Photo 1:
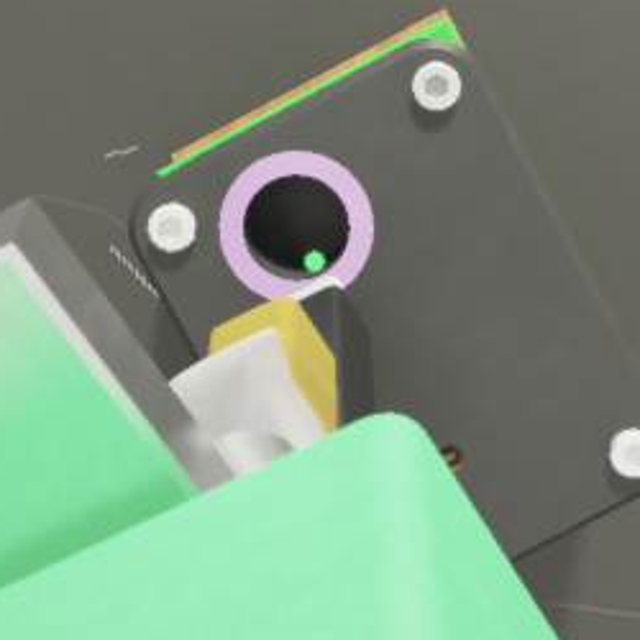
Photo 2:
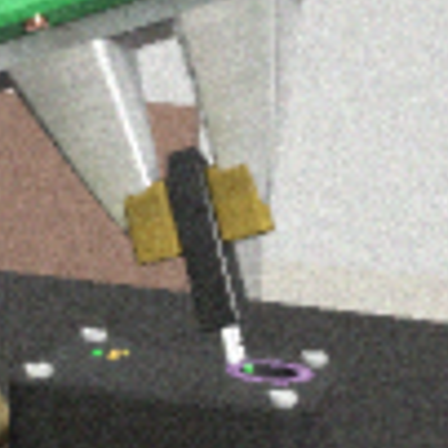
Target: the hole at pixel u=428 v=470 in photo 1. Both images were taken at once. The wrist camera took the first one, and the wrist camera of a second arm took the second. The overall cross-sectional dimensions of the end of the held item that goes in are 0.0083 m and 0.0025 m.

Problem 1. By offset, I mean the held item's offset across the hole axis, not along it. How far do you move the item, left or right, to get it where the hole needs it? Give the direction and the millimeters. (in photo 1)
14 mm right

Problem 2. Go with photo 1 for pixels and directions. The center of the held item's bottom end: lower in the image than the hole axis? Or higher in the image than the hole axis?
Higher

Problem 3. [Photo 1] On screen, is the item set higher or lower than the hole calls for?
higher

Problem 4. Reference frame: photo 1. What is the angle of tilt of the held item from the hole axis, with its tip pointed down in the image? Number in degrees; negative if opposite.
-20

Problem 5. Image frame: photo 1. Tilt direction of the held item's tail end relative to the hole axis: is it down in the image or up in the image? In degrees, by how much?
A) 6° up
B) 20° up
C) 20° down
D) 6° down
C

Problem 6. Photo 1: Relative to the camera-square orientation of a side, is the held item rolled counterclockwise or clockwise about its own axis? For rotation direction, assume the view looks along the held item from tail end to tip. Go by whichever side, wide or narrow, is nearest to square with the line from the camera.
Counterclockwise
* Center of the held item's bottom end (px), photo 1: (307, 296)
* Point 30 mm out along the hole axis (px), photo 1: (436, 577)
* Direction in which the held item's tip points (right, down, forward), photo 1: [-0.07, -0.41, 0.91]
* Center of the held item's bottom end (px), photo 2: (236, 361)
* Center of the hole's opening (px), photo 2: (116, 355)
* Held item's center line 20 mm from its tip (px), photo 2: (211, 262)
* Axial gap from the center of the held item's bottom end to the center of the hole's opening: 1 mm
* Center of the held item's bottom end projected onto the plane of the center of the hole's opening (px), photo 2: (236, 365)
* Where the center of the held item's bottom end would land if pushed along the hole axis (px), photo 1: (308, 295)

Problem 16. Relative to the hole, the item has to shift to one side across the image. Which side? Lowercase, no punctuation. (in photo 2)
left

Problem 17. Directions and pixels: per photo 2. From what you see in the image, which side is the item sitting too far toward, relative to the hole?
The right
